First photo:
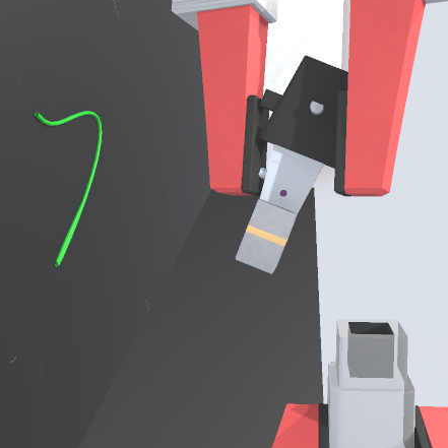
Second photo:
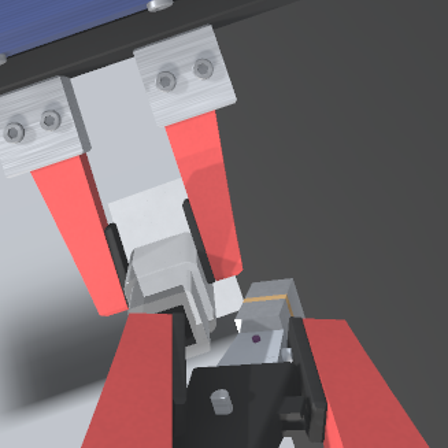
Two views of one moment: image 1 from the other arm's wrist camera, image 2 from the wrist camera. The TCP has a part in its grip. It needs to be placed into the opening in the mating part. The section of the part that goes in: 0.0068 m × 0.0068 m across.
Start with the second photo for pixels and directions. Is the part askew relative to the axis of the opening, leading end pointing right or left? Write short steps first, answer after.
Leading end at (278, 299)
30 mm back along its center line: (225, 435)
If it were straight, that would be at (315, 425)
The difference has a component of 89.3 px left
At about 8.65 px/mm, that's 89.3 / 8.65 = 10.3 mm
Its back end leans asin(10.3 / 30) = 20° that way, so its leading end points right
So: Right
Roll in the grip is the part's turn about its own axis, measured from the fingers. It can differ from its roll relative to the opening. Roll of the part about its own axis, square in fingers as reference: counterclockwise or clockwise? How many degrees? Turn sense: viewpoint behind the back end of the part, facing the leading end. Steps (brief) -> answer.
Across its leading end, its midline runs from (258, 301) to (299, 297)
Square in the fingers, that would run from (258, 294) to (300, 304)
So it's rolled about 21° counterclockwise
So: Counterclockwise, 21°
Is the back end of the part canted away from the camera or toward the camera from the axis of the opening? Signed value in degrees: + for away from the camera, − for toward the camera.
+4
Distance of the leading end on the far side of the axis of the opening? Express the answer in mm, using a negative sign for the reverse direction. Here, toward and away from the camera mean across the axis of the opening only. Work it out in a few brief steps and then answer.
The second photo: leading end at (278, 299), opening at (169, 330)
The first photo: leading end at (256, 263), opening at (370, 328)
Let g be the gap along the axis, d the offset away from the second photo's camera, and s the offset to the right in the second photo
s ≈ 18.9 mm
In the second photo it looks -5.4 mm out along the axis: 0.48 g + 0.87 d - 0.13 s = -5.4
In the first photo it looks 9.7 mm out along the axis: 0.96 g + 0.27 d + 0.03 s = 9.7
Solving: g = 12.4 mm, d = -10.2 mm
So: -10.2
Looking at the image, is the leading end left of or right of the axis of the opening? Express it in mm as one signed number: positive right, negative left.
+18.9
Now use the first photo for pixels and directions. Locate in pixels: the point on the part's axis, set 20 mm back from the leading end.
(299, 156)
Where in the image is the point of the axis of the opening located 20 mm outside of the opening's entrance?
(373, 220)
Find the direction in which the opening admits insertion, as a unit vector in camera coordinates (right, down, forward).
[-0.02, 1.00, 0.01]
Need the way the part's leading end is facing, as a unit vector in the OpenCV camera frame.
[-0.37, 0.93, 0.02]
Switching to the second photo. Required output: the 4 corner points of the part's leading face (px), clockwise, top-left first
(252, 281), (293, 277), (305, 317), (265, 320)
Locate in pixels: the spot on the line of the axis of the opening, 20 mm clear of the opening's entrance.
(166, 400)
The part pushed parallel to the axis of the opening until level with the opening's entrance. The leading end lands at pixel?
(269, 265)
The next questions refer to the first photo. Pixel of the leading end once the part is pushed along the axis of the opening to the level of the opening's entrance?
(254, 335)
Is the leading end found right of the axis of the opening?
No
